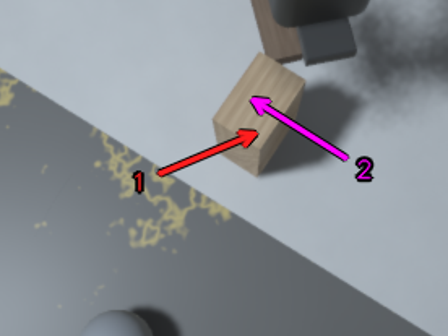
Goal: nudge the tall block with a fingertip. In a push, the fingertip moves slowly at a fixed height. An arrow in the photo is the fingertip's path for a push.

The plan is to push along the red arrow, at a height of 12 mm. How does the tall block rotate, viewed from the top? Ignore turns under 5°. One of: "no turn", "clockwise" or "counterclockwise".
no turn

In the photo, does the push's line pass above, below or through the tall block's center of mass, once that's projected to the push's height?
Through it

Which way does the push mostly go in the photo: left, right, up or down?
right

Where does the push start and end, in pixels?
From [160, 173] to [254, 133]
